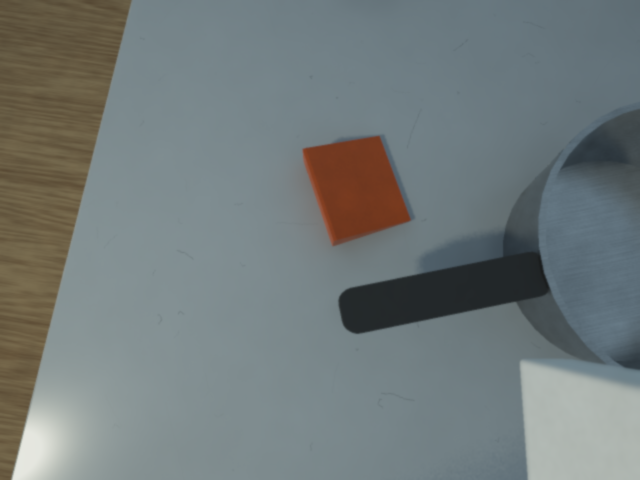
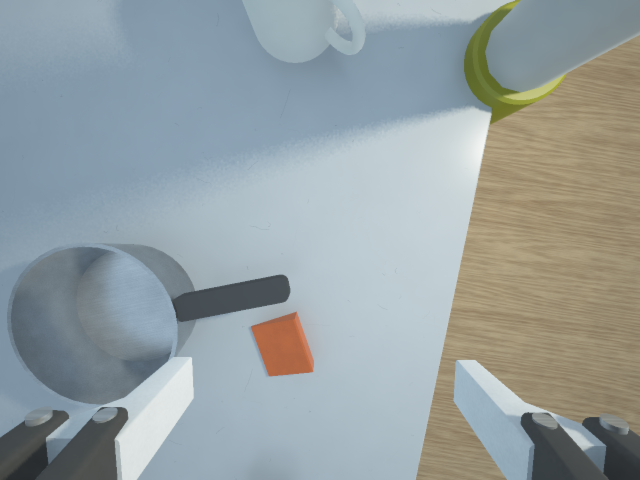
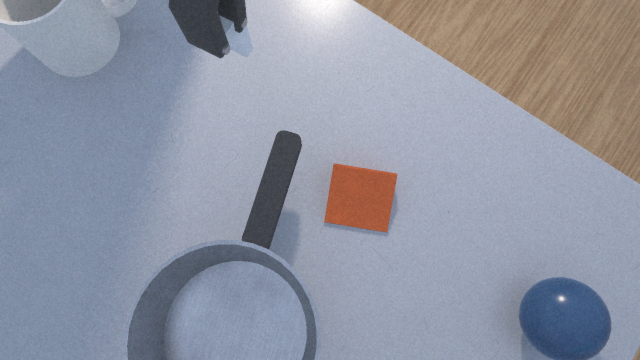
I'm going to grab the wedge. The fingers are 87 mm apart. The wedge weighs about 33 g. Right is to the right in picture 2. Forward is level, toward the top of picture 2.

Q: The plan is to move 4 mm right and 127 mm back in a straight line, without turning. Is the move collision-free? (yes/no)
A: yes
